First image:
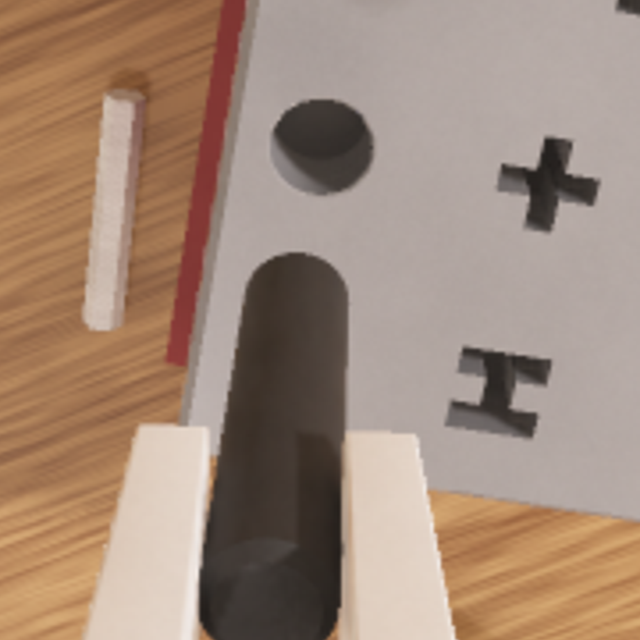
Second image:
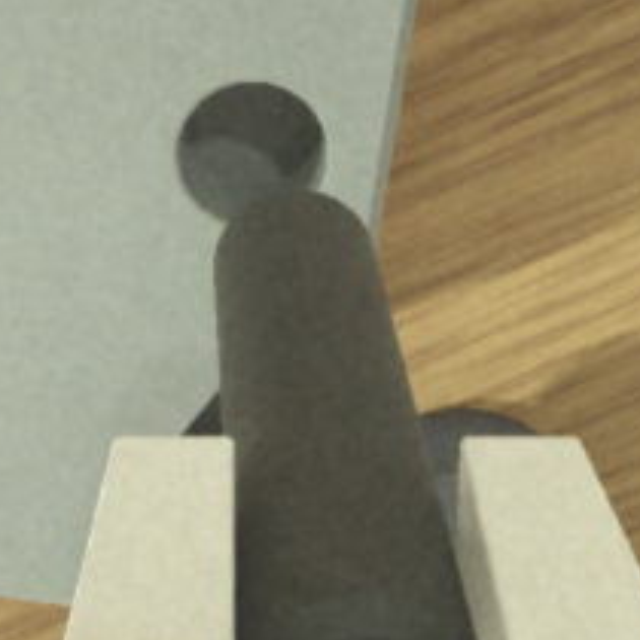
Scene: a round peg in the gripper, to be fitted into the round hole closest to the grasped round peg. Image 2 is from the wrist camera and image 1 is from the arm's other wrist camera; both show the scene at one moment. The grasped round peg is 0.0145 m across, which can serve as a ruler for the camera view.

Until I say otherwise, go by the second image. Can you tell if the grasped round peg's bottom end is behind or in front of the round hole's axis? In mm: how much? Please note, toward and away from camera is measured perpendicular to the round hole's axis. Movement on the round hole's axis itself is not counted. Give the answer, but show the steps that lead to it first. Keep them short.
The second image: tip at (293, 260), round hole at (253, 156)
The first image: tip at (297, 296), round hole at (321, 148)
Let g be the gap along the axis, d the offset away from the second image's camera, and s the offset to the right in the second image
s ≈ 3.6 mm
In the second image it looks 9.3 mm out along the axis: 0.27 g + 0.96 d - 0.03 s = 9.3
In the first image it looks 20.4 mm out along the axis: 0.35 g - 0.94 d - 0.01 s = 20.4
Solving: g = 48.3 mm, d = -3.8 mm
Answer: 3.8 mm in front

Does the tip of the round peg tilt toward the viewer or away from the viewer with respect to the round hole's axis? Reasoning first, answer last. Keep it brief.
If it were straight, the round peg would be seen about 18° from end-on
It's seen about 20° from end-on
Its tail end leans 20 - 18 = 2° away from the viewer, so its tip points toward the viewer
Answer: Toward

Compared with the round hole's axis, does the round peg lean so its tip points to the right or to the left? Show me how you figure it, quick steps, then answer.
Tip at (293, 260)
50 mm back along its center line: (332, 506)
If it were straight, that would be at (309, 489)
The difference has a component of 22.6 px to the right
At about 14.69 px/mm, that's 22.6 / 14.69 = 1.5 mm
Its tail end leans asin(1.5 / 50) = 2° that way, so its tip points to the left
Answer: Left

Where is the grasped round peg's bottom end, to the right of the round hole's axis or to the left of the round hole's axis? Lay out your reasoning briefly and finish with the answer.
Tip at (293, 260), round hole at (253, 156)
Gap along the axis ≈ 48.7 mm
Pushed straight in, it lands at (284, 122)
Its miss has a component of 32.6 px to the right
Scale that way ≈ 9.07 px/mm
Offset = 32.6 / 9.07 = 3.6 mm
Answer: Right
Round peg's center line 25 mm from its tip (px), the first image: (289, 375)
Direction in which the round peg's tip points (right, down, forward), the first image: [0.04, -0.36, 0.93]
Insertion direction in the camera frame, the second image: [0.00, -0.34, 0.94]
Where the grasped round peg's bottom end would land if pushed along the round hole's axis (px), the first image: (299, 169)
